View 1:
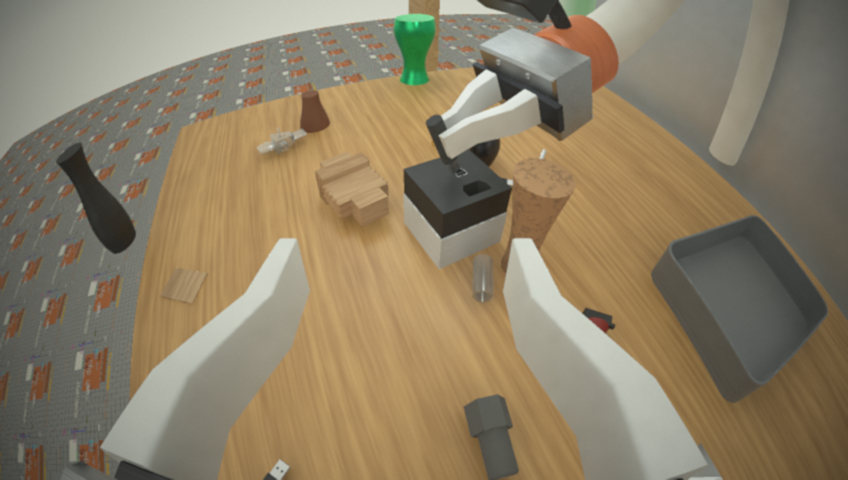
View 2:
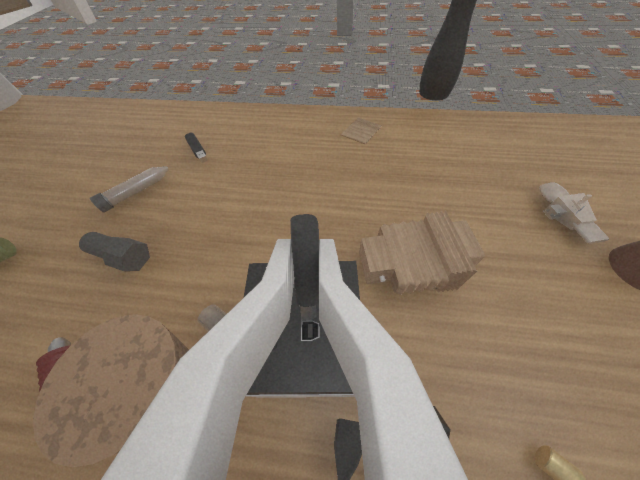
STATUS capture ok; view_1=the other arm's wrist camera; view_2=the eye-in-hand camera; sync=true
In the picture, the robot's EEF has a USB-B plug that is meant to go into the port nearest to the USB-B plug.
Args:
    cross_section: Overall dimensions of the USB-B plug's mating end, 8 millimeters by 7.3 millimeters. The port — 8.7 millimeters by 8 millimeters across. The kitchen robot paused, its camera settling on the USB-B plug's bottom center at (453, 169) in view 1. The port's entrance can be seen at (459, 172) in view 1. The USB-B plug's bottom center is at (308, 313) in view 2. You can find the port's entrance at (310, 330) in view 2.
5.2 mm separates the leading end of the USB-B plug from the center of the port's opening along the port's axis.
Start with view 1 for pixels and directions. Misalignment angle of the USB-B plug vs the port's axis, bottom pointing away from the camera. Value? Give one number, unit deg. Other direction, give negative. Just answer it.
11

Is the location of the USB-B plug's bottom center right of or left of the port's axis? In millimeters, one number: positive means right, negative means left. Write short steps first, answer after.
Bottom at (453, 169), port at (459, 172)
Gap along the axis ≈ 5.2 mm
Pushed straight in, it lands at (453, 174)
Its miss has a component of 6.0 px left
Scale that way ≈ 1.25 px/mm
Offset = 6.0 / 1.25 = 4.8 mm
Answer: -4.8

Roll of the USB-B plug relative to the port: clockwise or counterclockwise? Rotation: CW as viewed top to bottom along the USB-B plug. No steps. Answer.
counterclockwise

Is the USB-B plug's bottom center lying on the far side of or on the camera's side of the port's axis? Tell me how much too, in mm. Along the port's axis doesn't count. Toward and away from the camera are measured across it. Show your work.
View 1: bottom at (453, 169), port at (459, 172)
View 2: bottom at (308, 313), port at (310, 330)
Let g be the gap along the axis, d the offset away from view 1's camera, and s the offset to the right in view 1
s ≈ -4.8 mm
In view 1 it looks 1.5 mm out along the axis: 0.81 g + 0.59 d + 0.01 s = 1.5
In view 2 it looks 7.5 mm out along the axis: 0.24 g - 0.79 d - 0.56 s = 7.5
Solving: g = 5.2 mm, d = -4.5 mm
Answer: camera's side, 4.5 mm
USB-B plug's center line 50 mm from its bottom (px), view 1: (434, 122)
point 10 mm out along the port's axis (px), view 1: (460, 162)
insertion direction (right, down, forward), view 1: [-0.01, 0.68, 0.74]
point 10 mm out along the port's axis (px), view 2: (308, 325)
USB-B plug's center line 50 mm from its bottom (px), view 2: (304, 226)
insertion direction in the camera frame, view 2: [0.04, 0.55, 0.84]
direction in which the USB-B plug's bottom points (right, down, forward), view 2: [0.00, 0.82, 0.58]
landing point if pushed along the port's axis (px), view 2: (308, 316)
